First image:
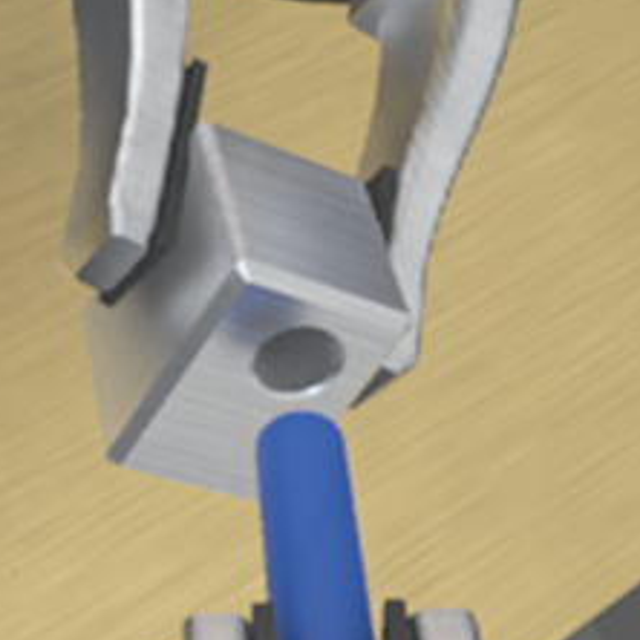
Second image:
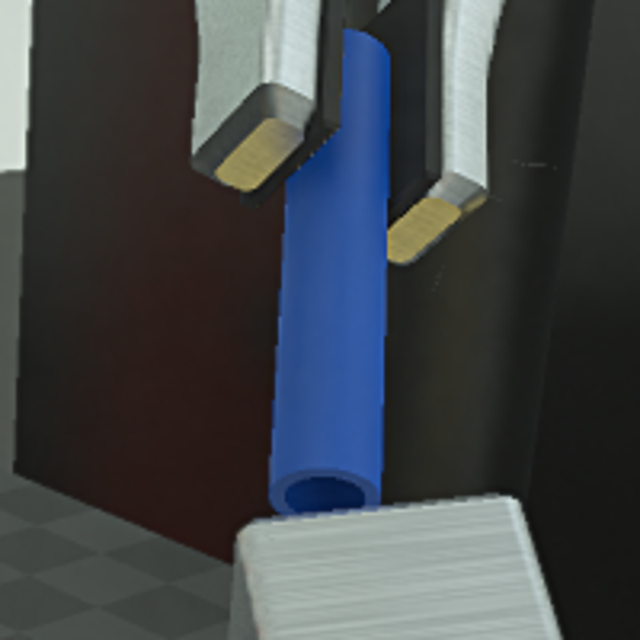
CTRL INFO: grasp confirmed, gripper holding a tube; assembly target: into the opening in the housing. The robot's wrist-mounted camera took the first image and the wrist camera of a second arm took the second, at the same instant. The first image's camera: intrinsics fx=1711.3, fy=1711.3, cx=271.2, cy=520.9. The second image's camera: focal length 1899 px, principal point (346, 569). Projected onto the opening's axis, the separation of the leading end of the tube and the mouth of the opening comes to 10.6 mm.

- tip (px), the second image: (325, 498)
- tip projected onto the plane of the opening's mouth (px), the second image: (347, 590)
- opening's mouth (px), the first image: (297, 363)

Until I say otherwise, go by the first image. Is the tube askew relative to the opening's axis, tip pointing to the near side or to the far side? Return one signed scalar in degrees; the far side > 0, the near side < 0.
+13

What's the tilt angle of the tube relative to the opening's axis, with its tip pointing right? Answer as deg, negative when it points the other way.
+5

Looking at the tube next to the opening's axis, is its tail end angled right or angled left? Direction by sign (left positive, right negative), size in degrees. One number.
+5
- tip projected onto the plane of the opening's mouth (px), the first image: (282, 385)
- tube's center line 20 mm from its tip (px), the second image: (331, 327)
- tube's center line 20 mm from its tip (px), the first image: (312, 555)
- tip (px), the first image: (300, 448)
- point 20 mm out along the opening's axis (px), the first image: (334, 485)
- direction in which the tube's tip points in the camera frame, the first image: [-0.05, -0.61, 0.79]
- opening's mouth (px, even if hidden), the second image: (352, 566)

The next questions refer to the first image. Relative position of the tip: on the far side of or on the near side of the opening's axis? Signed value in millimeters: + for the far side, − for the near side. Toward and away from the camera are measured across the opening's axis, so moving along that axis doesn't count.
+2.9
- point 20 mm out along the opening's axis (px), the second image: (311, 396)

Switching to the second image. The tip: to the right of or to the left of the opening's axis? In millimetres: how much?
1.0 mm left

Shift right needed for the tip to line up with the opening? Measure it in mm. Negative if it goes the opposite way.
+1.0

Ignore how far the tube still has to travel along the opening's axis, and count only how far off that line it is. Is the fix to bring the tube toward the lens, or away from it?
Toward the lens, 3.7 mm.

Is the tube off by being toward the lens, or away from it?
Away from the lens, 3.7 mm.

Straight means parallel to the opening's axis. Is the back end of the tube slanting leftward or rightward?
It slants rightward.

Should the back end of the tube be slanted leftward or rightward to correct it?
It should be slanted leftward.
